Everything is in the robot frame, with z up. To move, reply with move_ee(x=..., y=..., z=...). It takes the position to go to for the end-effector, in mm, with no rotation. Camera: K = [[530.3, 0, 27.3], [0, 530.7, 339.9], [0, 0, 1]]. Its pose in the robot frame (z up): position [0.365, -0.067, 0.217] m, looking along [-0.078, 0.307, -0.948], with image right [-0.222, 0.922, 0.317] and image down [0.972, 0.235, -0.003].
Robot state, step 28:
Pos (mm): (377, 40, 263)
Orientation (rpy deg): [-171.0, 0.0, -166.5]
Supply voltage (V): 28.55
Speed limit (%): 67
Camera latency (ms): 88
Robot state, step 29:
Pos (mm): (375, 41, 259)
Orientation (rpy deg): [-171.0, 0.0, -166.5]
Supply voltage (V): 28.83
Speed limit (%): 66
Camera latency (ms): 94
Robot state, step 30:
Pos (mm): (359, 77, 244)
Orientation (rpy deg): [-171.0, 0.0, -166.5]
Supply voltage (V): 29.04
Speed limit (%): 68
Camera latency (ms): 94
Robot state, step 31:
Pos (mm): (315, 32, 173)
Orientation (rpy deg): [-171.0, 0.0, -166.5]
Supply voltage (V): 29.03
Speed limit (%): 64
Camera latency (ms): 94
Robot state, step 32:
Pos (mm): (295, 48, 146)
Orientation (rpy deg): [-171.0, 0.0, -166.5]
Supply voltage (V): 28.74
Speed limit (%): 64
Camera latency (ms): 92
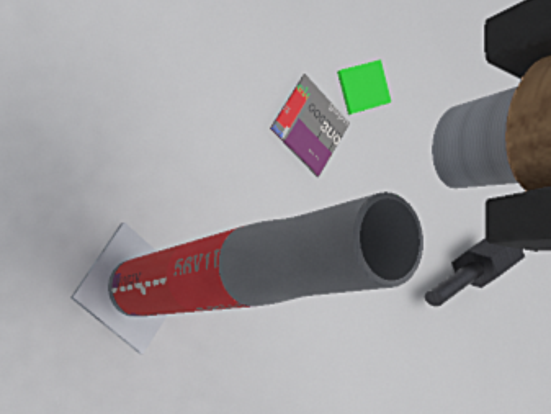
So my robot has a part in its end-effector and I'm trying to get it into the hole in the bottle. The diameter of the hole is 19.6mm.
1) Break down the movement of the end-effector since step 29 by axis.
(-80, 7, -113)
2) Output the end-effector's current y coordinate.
48 mm
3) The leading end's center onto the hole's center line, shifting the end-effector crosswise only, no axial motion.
move_ee(x=315, y=46, z=146)
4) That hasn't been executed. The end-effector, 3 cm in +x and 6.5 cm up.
move_ee(x=325, y=48, z=211)
